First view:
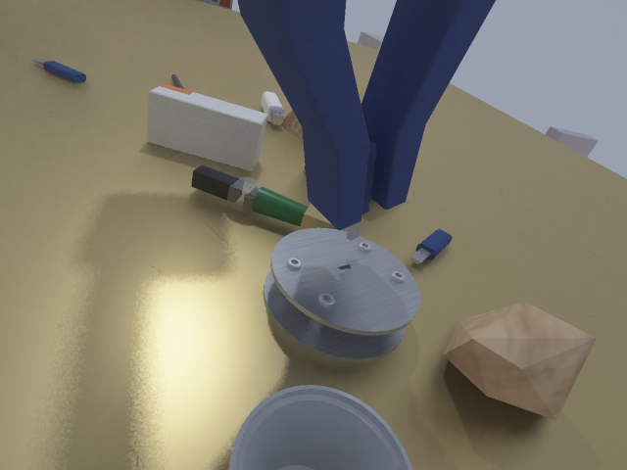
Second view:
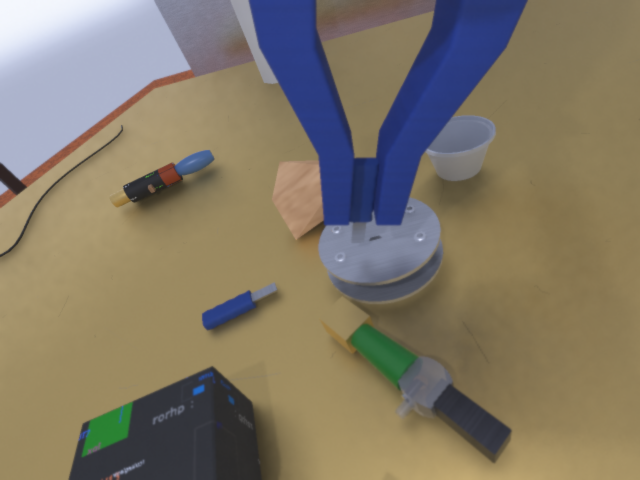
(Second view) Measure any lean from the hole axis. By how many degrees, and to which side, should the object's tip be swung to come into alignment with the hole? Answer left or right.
18 degrees, right
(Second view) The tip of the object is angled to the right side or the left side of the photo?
It is angled to the left side.
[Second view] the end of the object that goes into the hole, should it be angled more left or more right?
right
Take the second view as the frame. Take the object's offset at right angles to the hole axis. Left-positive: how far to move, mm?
-8 mm
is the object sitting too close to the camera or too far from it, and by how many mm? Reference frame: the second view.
too close to the camera, 6 mm
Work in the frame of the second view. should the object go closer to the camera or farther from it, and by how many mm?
farther from the camera, 6 mm
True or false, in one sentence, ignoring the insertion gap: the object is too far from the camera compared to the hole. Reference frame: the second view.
False, it is not too far from the camera.
